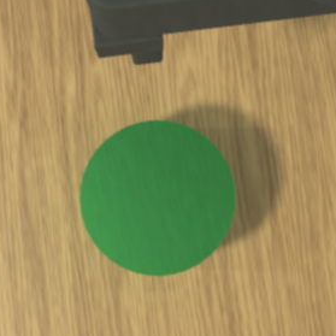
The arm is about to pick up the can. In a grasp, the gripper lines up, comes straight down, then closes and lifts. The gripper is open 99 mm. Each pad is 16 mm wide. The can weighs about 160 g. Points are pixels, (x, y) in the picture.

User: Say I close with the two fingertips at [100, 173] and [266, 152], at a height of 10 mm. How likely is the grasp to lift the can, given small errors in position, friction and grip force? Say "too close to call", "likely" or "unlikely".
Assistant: unlikely
